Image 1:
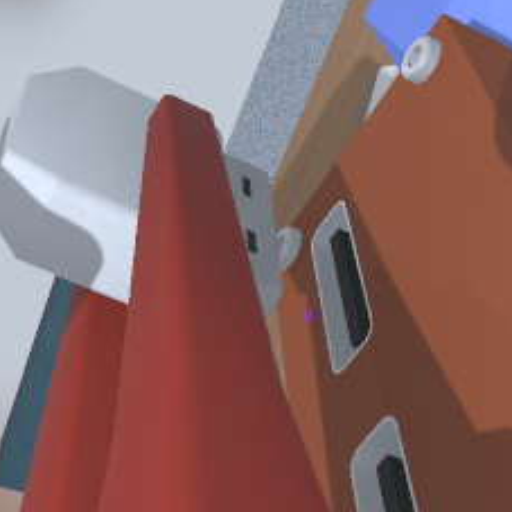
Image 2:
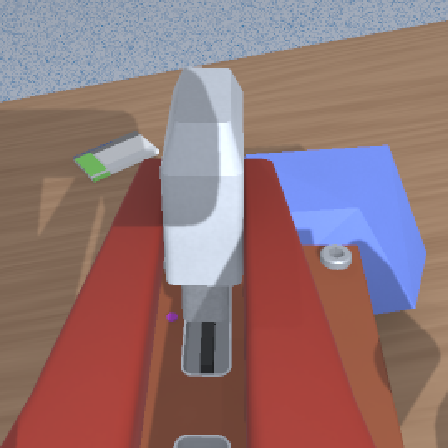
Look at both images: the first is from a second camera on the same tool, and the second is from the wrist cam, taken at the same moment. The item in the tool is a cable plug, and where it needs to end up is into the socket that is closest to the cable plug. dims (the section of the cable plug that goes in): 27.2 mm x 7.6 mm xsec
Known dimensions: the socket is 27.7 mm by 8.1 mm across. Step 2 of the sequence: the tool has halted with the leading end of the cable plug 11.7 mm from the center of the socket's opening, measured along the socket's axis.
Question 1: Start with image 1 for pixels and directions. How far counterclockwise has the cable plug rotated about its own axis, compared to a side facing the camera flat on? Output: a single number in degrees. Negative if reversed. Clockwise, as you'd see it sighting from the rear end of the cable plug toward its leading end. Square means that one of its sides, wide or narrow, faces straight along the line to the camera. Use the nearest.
-32
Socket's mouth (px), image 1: [339, 280]
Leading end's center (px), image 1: [261, 246]
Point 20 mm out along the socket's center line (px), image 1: [204, 222]
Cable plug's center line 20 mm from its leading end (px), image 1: [121, 186]
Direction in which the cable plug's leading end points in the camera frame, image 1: [0.89, 0.40, 0.21]
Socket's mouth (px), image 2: [208, 318]
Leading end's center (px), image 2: [207, 270]
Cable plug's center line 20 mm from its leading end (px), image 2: [205, 177]
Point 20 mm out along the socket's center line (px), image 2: [206, 233]
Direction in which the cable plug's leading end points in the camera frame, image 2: [0.01, 0.86, 0.51]
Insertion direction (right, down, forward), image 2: [0.01, 0.86, 0.51]
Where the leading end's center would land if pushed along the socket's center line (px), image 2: [208, 318]
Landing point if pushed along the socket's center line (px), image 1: [339, 280]
